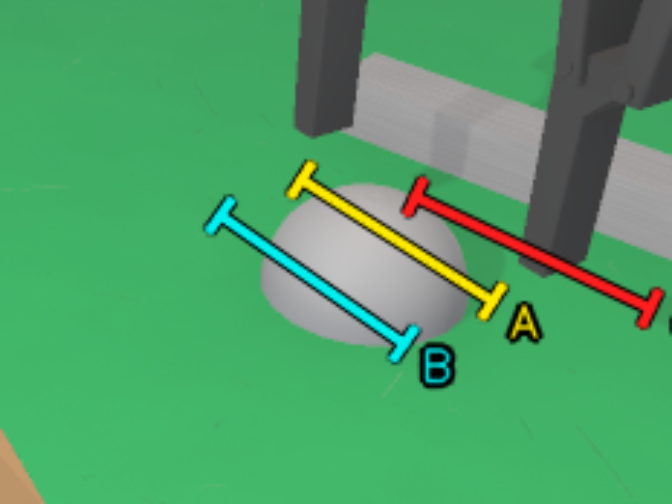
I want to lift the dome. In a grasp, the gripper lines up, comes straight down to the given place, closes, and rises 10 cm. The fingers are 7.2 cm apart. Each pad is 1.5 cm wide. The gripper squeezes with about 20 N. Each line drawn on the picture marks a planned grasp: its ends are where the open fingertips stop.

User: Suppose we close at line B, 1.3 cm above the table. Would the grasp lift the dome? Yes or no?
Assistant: No
